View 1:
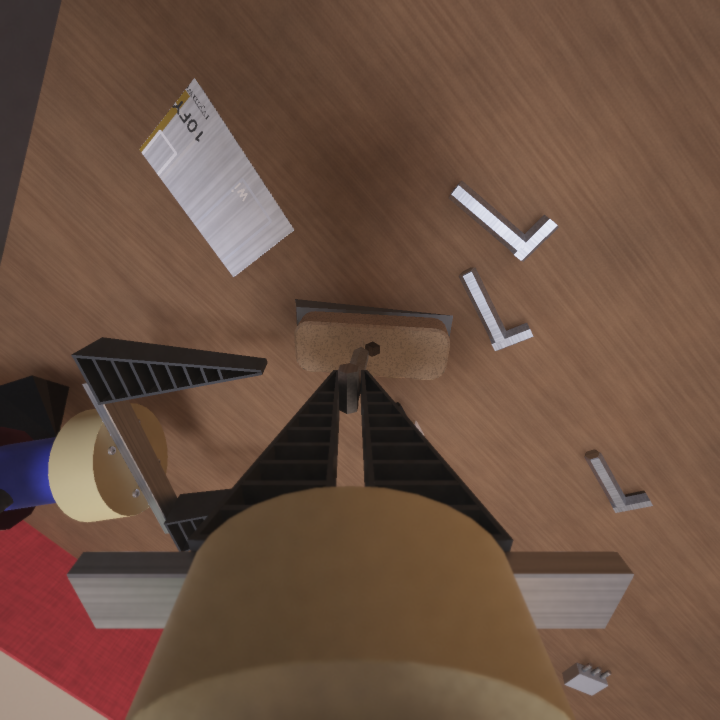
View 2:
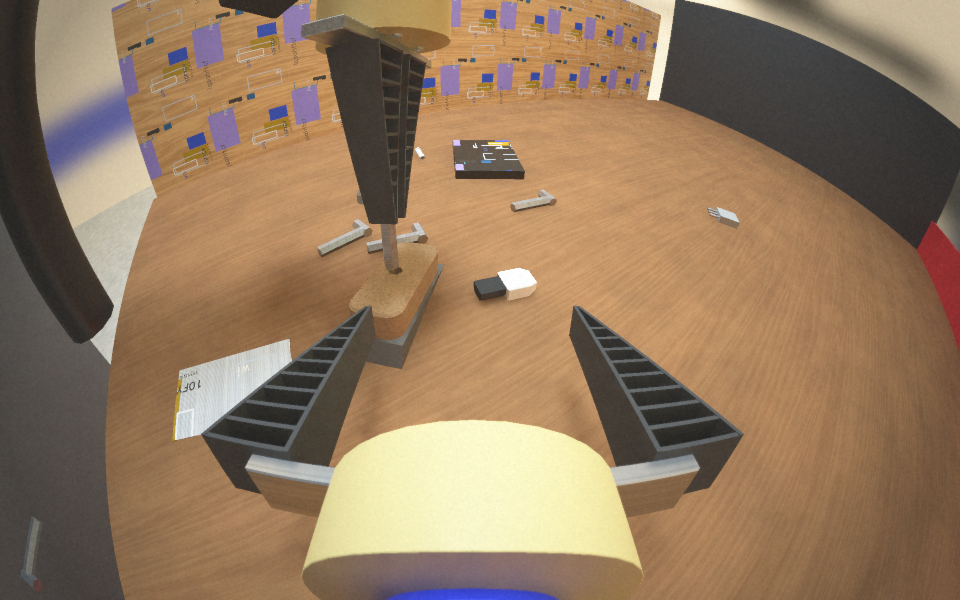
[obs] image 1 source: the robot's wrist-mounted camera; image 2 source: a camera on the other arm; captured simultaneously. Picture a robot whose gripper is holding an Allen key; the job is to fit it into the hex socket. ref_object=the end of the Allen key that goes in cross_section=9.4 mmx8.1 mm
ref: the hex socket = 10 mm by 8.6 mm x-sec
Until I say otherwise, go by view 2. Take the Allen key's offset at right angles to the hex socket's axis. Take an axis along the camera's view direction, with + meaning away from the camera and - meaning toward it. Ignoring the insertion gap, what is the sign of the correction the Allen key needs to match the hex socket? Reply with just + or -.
+
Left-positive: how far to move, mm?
-2 mm
